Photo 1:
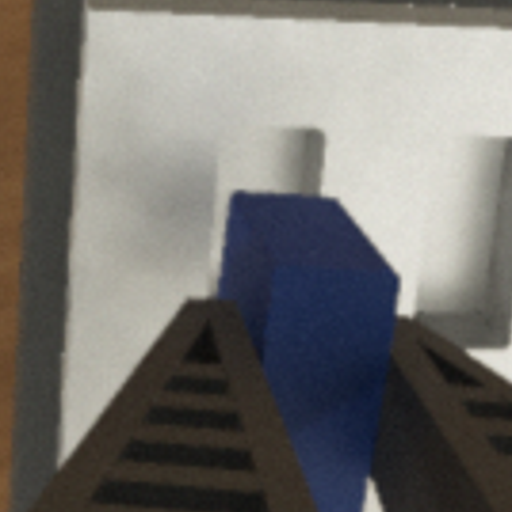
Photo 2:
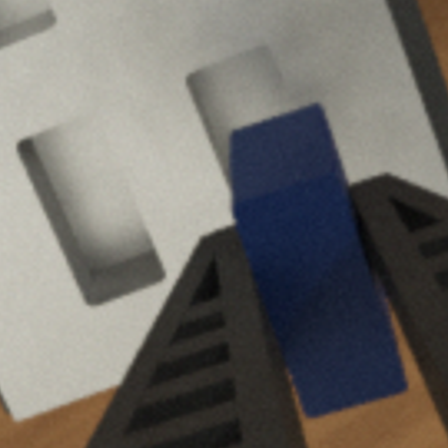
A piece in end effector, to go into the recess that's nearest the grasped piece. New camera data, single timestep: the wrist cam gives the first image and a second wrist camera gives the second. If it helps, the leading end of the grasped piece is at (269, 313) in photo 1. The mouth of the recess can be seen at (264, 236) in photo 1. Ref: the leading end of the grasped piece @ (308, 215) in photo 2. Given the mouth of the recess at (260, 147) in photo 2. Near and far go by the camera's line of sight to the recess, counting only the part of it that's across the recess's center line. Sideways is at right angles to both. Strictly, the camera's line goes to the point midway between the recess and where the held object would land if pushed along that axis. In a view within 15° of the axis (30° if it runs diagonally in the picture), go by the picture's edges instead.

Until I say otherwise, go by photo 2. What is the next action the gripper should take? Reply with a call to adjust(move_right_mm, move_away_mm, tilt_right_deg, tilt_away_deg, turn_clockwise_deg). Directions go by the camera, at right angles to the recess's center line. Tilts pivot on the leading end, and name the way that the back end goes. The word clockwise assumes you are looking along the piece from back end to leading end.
adjust(-3.2, -0.1, 3, 0, -2)
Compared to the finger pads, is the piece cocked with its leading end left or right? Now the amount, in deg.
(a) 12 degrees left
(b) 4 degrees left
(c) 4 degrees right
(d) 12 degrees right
c
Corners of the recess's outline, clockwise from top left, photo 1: (221, 123), (327, 128), (305, 343), (203, 339)
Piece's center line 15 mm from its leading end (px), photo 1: (301, 372)
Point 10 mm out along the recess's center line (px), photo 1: (277, 264)
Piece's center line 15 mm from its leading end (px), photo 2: (316, 270)
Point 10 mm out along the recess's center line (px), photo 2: (267, 172)
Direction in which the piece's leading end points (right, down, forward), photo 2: [0.08, -0.35, 0.93]
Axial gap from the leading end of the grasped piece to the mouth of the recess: 27.1 mm
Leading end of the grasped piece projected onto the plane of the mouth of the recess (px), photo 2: (285, 141)
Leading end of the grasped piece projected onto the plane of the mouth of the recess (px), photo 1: (235, 231)
